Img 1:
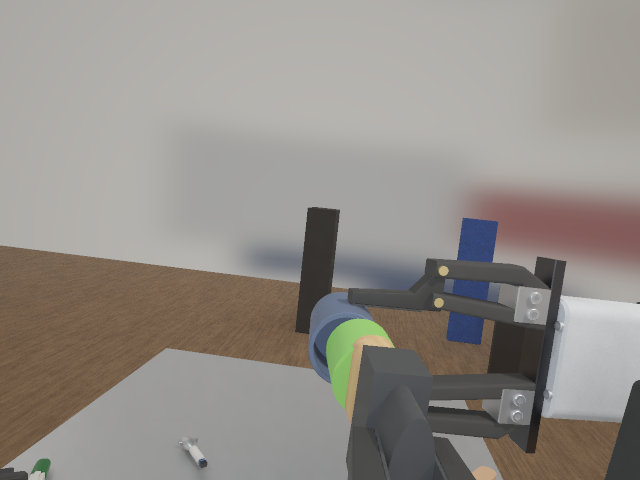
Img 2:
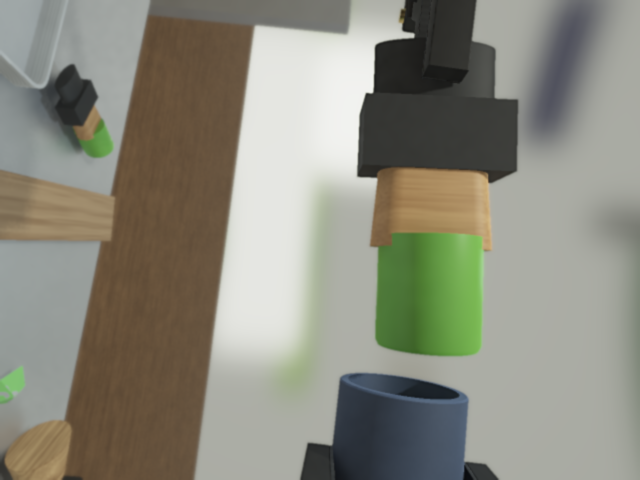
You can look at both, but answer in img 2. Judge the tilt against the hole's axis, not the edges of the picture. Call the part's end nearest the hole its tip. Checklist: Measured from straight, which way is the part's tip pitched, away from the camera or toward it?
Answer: The tip is pitched 5° away from the camera.
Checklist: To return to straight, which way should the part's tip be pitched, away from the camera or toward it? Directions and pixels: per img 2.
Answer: The tip should be pitched 5° toward the camera.
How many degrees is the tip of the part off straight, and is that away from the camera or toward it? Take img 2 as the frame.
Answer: 5°, away from the camera
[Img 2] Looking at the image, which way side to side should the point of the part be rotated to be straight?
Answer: Left
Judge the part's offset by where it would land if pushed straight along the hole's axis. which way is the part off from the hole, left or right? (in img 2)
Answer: right
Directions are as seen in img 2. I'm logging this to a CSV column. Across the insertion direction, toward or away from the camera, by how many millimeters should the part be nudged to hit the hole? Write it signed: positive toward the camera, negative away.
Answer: -2.3
